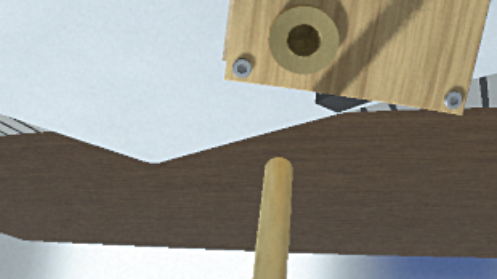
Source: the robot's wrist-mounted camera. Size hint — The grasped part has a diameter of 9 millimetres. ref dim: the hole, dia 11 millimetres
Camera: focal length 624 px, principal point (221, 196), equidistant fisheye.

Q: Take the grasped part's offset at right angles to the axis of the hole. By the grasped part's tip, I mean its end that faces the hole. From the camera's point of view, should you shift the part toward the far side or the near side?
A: The near side
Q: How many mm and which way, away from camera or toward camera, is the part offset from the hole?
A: 37.1 mm away from the camera.
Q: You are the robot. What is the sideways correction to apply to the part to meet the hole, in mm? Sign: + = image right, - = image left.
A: +15.2 mm
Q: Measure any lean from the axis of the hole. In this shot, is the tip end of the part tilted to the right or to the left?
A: It's tilted to the right.
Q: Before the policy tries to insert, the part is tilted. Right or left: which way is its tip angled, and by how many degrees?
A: Right, 5 degrees
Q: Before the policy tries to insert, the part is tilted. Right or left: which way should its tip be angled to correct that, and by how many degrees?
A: Left, 5 degrees
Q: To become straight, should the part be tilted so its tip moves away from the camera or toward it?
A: It should be tilted so its tip moves away from the camera.
